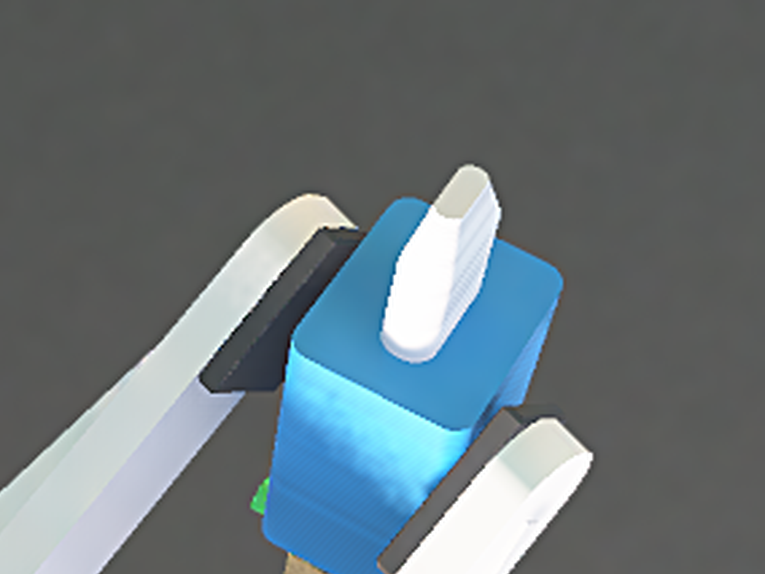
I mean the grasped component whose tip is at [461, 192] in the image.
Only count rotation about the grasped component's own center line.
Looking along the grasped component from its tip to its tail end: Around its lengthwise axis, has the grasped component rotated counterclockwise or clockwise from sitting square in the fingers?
counterclockwise
